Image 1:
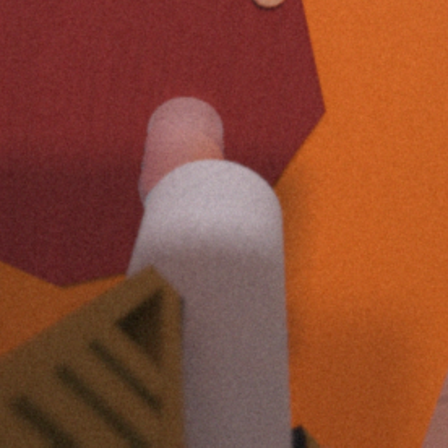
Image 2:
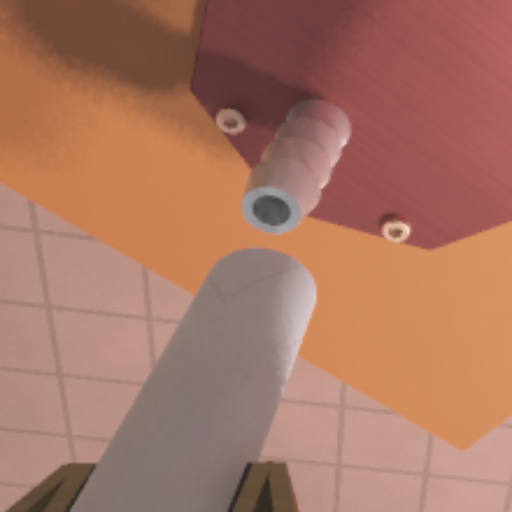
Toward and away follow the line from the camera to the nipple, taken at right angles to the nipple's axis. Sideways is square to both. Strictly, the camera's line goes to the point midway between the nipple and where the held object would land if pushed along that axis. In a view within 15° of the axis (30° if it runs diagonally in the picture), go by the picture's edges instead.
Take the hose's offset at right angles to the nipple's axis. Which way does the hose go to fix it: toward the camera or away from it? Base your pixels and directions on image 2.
Toward the camera, 5.3 mm.
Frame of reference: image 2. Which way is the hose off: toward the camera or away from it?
Away from the camera, 5.3 mm.
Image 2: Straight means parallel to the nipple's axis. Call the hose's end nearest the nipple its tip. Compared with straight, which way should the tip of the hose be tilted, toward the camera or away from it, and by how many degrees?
Toward the camera, 4.4°
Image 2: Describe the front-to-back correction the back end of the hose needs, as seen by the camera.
Leaning away from the camera
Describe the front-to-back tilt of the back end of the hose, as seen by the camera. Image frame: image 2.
Leaning toward the camera
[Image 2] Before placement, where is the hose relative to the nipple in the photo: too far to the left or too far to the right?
It's too far to the right.
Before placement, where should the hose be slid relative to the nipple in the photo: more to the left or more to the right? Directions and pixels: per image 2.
It should be slid more to the left.
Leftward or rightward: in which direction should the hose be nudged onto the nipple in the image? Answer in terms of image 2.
Leftward
